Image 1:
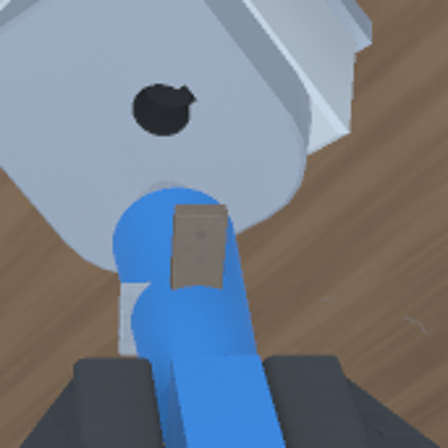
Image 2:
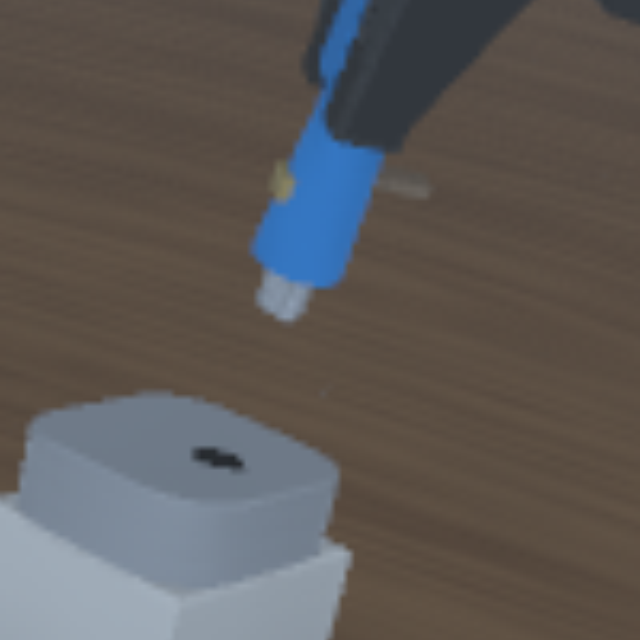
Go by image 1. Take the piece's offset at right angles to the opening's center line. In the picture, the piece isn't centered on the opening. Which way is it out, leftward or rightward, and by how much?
Rightward, 4 mm

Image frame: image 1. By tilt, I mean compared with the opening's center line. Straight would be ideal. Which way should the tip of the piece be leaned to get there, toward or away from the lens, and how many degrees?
Toward the lens, 5.8°

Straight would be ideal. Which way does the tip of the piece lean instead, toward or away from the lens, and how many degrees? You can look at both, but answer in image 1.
Away from the lens, 5.8°

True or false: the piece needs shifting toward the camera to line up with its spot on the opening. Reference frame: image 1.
False

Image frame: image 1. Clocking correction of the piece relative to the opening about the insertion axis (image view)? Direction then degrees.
CCW 39.7 deg

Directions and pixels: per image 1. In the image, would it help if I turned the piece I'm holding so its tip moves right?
Yes
